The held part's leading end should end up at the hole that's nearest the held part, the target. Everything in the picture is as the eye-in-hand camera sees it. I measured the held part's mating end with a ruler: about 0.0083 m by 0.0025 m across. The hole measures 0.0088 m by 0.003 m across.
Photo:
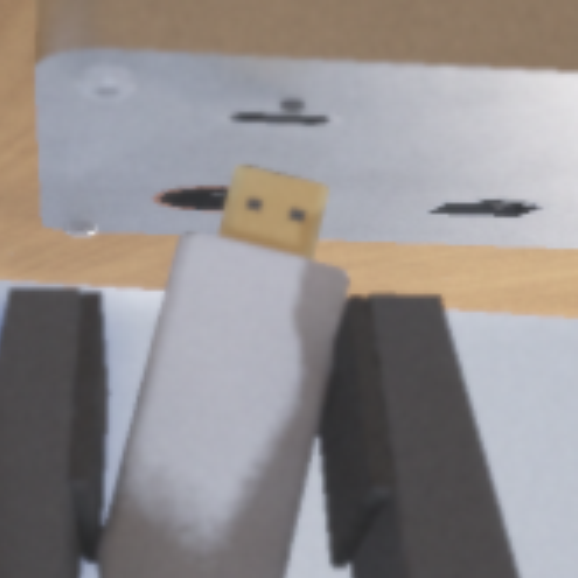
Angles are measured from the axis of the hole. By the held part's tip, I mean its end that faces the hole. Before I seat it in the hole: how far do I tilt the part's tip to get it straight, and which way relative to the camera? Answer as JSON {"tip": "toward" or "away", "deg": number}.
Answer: {"tip": "toward", "deg": 4}

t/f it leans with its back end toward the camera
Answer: true

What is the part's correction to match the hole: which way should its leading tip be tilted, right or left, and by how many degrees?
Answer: Left, 13 degrees

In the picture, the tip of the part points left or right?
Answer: right

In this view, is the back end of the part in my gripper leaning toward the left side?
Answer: Yes
